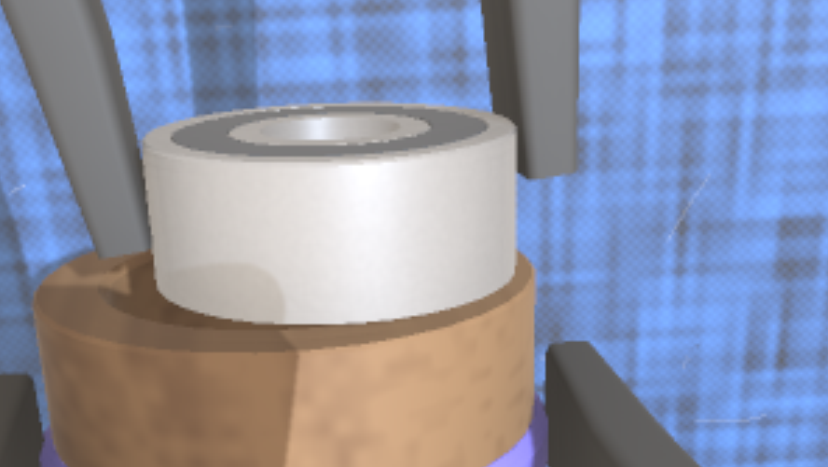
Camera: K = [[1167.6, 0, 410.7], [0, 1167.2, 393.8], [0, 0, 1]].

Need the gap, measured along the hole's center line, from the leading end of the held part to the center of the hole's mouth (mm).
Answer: 0.8
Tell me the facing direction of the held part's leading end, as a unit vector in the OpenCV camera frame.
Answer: [0.03, 0.93, 0.37]
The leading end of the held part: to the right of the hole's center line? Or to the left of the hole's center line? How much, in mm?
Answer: 4.8 mm right
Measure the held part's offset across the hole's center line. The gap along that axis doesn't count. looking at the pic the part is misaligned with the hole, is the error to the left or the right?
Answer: to the right
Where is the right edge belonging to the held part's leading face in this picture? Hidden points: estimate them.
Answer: [512, 259]
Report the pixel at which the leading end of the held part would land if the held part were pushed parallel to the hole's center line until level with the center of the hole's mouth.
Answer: [337, 276]
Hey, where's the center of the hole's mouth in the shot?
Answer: [288, 271]
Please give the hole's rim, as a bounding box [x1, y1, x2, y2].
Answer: [107, 229, 464, 326]
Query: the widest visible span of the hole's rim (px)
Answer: 358
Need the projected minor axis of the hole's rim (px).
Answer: 96
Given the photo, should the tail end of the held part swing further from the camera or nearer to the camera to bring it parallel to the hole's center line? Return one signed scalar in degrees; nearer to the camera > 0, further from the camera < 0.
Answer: 0
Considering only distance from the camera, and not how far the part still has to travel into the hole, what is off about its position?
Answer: It is too close to the camera
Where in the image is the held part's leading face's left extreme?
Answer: [157, 277]
